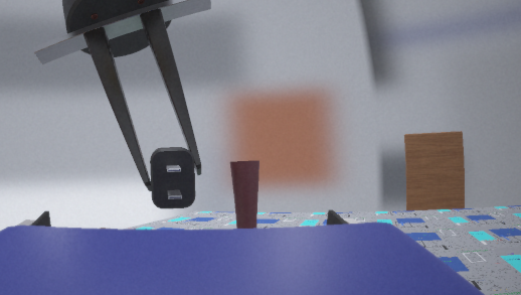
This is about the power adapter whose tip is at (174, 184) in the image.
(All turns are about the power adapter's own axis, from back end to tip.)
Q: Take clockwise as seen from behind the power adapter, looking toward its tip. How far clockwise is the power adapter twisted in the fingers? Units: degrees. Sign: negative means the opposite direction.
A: -16
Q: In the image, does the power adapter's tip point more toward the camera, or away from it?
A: Toward
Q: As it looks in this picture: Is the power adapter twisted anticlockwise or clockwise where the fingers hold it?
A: Clockwise
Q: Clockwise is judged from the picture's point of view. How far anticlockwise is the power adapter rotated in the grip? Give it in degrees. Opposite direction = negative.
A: -16
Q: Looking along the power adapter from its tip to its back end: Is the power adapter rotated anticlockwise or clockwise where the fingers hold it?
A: Clockwise
